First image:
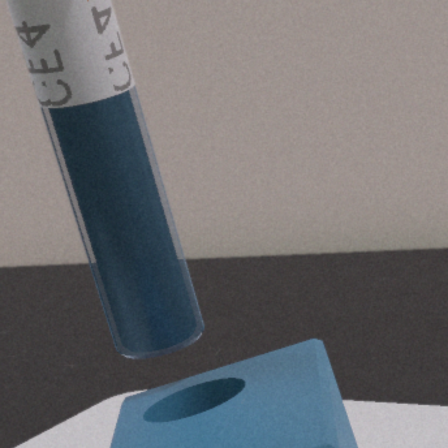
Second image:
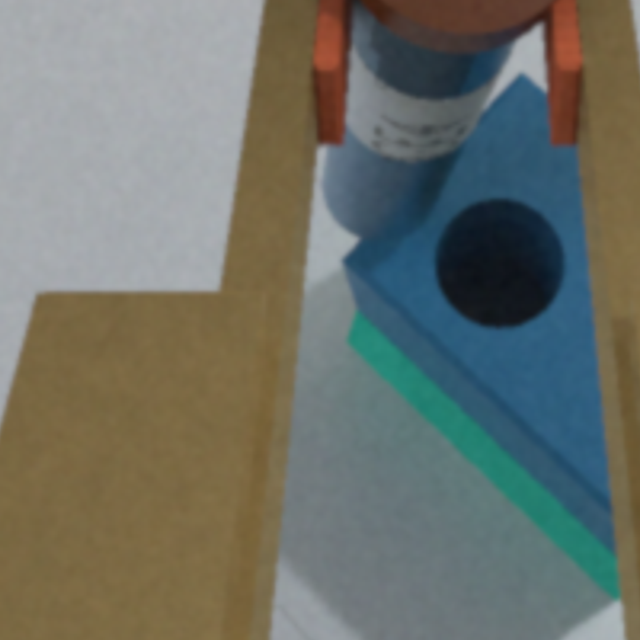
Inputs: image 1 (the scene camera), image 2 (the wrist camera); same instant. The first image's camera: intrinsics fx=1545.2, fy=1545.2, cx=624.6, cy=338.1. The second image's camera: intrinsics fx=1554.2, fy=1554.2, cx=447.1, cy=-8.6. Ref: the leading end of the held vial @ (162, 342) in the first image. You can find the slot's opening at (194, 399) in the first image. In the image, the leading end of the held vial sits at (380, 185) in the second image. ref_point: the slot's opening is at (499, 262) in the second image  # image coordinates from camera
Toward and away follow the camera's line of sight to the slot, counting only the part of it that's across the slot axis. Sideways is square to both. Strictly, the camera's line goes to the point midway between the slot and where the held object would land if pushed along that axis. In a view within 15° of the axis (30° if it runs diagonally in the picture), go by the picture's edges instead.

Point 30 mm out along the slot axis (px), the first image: (137, 244)
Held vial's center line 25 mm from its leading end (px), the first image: (124, 218)
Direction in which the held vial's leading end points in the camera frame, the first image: [0.16, 0.91, 0.38]
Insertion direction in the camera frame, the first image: [0.25, 0.92, 0.31]
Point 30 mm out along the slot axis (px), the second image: (507, 218)
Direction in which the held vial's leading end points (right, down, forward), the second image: [-0.11, 0.34, 0.93]
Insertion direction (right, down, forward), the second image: [0.00, 0.35, 0.94]
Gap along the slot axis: 7.4 mm
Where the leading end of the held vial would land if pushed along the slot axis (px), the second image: (382, 196)
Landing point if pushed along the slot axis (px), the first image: (175, 377)

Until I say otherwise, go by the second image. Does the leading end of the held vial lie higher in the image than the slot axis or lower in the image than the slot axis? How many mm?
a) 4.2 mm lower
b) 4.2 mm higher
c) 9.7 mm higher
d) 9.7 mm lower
c

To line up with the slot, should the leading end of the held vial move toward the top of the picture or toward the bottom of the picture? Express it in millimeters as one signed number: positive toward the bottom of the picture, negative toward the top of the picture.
9.7

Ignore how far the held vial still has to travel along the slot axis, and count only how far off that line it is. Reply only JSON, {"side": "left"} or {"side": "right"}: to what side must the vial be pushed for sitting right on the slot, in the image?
{"side": "right"}

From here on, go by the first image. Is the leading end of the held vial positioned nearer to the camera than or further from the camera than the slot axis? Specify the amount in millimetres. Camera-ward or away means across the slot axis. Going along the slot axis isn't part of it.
19.5 mm further

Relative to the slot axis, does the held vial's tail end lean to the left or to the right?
Right

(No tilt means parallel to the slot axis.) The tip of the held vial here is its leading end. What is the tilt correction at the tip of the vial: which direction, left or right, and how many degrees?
Right, 3°

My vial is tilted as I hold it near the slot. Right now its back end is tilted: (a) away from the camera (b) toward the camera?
b

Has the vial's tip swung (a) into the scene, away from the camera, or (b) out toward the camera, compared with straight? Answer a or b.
a
